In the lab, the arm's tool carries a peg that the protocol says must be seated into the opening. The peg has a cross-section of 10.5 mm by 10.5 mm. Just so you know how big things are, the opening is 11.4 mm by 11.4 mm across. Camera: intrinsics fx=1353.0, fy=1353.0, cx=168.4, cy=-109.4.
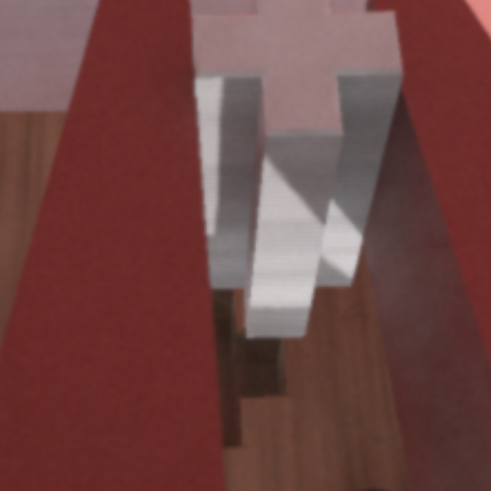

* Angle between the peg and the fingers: 65.9°
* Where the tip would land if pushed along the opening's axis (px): (261, 315)
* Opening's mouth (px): (206, 364)

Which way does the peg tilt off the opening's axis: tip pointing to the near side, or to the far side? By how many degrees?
0.8° to the far side
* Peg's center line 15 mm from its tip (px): (282, 159)
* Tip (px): (270, 261)
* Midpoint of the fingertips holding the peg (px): (273, 86)

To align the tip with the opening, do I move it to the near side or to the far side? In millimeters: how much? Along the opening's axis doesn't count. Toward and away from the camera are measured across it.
4.2 mm to the near side

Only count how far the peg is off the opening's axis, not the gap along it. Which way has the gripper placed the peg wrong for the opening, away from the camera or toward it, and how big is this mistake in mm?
Away from the camera, 4.2 mm.
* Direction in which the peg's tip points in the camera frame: [0.01, 0.62, 0.79]
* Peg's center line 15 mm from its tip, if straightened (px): (287, 156)

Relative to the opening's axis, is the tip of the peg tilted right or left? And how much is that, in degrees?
1.0° right
